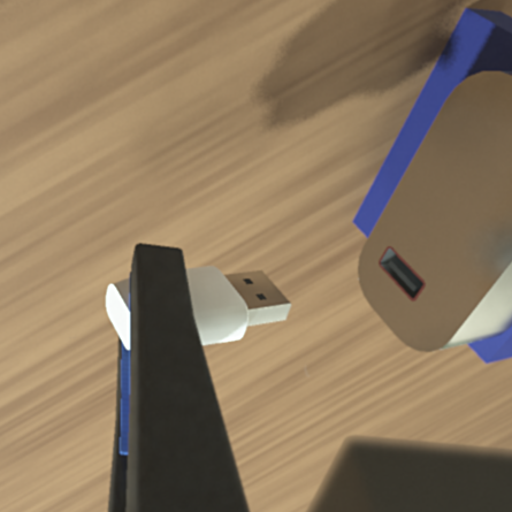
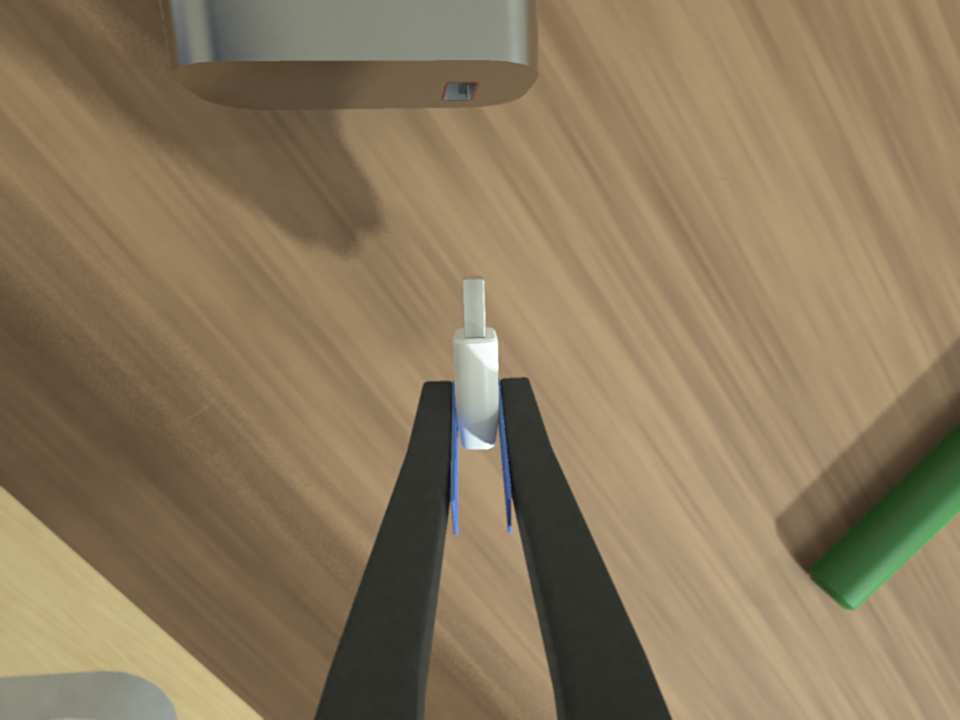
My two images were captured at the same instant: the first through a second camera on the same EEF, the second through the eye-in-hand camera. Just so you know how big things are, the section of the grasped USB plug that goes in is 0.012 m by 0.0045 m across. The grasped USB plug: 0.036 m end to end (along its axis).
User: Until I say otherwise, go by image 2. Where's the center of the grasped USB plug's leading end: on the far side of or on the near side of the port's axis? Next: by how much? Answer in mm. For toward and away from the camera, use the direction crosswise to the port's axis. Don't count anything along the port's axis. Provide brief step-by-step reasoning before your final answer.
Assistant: Image 2: tip at [473, 277], port at [459, 91]
Image 1: tip at [273, 294], port at [401, 273]
Let g be the gap along the axis, d the offset away from image 2's camera, and s the offset to the right in image 2
s ≈ 1.1 mm
In image 2 it looks 35.2 mm out along the axis: 0.97 g + 0.24 d = 35.2
In image 1 it looks 0.4 mm across the axis (down is positive): -0.69 d + 0.72 s = 0.4
Solving: g = 36.1 mm, d = 0.6 mm
So: 0.6 mm to the far side
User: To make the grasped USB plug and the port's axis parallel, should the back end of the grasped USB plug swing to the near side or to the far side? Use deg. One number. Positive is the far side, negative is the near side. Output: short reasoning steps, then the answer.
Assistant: If it were straight, the grasped USB plug would be seen about 94° from end-on
It's seen about 94° from end-on
Its back end leans 94 - 94 = 0°
So: 0
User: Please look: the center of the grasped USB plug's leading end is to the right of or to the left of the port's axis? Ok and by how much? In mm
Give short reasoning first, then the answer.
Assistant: Tip at [473, 277], port at [459, 91]
Gap along the axis ≈ 36.0 mm
Pushed straight in, it lands at [465, 92]
Its miss has a component of 5.6 px right
Scale that way ≈ 5.11 px/mm
Offset = 5.6 / 5.11 = 1.1 mm
So: 1.1 mm right
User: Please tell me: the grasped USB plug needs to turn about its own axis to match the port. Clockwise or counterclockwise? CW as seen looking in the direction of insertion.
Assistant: clockwise
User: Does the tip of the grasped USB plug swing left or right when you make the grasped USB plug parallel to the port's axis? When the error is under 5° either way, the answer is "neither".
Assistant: neither
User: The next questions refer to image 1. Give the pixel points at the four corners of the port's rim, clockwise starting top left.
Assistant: [389, 247], [424, 283], [413, 300], [379, 263]
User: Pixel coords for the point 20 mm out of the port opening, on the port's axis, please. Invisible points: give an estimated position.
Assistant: [335, 283]
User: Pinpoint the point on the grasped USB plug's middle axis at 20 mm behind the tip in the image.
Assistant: [192, 305]
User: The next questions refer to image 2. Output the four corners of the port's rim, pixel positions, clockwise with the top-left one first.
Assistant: [448, 82], [476, 82], [469, 99], [444, 100]
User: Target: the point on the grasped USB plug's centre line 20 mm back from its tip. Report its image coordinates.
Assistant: [475, 369]
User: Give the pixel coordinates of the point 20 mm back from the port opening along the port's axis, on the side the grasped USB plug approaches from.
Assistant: [464, 198]
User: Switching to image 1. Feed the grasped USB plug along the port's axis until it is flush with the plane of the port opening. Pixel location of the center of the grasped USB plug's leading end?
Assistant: [397, 275]
